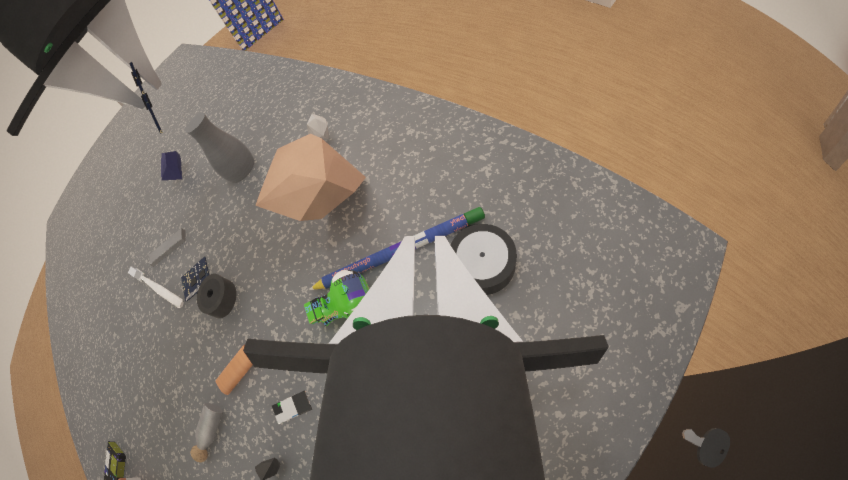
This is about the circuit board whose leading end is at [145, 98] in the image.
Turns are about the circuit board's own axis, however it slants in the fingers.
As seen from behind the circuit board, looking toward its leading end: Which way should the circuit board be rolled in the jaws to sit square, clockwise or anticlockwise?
Clockwise
